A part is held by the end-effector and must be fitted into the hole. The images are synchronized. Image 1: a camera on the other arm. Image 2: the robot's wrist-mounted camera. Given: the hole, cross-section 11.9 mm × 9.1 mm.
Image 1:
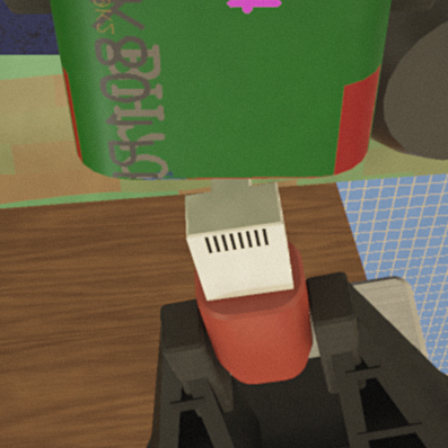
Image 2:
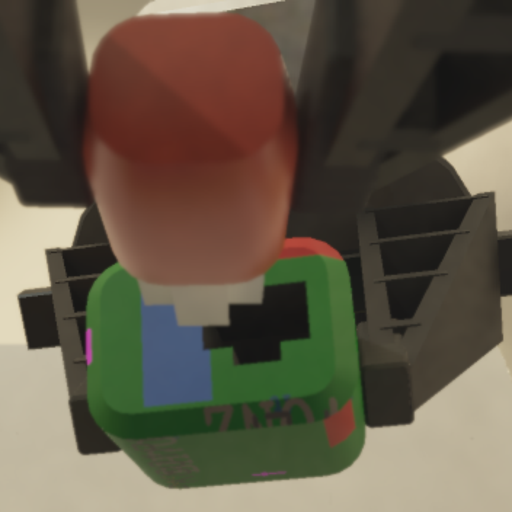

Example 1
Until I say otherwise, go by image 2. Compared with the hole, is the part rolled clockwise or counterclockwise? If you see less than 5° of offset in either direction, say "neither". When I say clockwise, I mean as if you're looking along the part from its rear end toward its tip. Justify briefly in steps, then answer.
Across its tip, its midline runs from (145, 274) to (260, 271)
Matched to the hole, that would run from (145, 276) to (260, 269)
So it's rolled about 3° clockwise
Answer: neither
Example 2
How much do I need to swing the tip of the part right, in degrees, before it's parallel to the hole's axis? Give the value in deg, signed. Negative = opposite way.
6
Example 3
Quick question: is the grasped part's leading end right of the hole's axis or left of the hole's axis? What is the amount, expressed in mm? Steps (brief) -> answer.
Tip at (202, 273), hole at (254, 315)
Gap along the axis ≈ 12.2 mm
Pushed straight in, it lands at (223, 320)
Its miss has a component of 30.9 px left
Scale that way ≈ 9.04 px/mm
Offset = 30.9 / 9.04 = 3.4 mm
Answer: left, 3.4 mm
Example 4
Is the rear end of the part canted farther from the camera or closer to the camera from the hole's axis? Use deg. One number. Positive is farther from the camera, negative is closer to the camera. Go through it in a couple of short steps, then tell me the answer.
Tip at (202, 273)
30 mm back along its center line: (190, 138)
If it were straight, that would be at (127, 96)
The difference has a component of 58.4 px closer to the camera
At about 11.66 px/mm, that's 58.4 / 11.66 = 5.0 mm
Its rear end leans asin(5.0 / 30) = 10° that way, so its tip points farther from the camera
Answer: -10
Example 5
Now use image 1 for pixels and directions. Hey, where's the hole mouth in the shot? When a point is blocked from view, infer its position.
(264, 131)
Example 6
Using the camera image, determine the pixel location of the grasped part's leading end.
(232, 208)
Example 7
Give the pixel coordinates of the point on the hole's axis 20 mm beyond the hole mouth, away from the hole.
(259, 252)
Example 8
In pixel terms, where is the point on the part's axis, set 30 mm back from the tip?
(261, 328)
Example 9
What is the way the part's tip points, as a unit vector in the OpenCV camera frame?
[-0.15, -0.63, -0.77]
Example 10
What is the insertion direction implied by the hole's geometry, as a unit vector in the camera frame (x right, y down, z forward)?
[0.00, -0.73, -0.68]
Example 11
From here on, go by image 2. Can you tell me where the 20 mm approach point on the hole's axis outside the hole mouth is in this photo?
(224, 230)
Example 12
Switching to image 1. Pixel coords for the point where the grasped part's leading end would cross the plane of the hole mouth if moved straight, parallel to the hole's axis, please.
(232, 130)
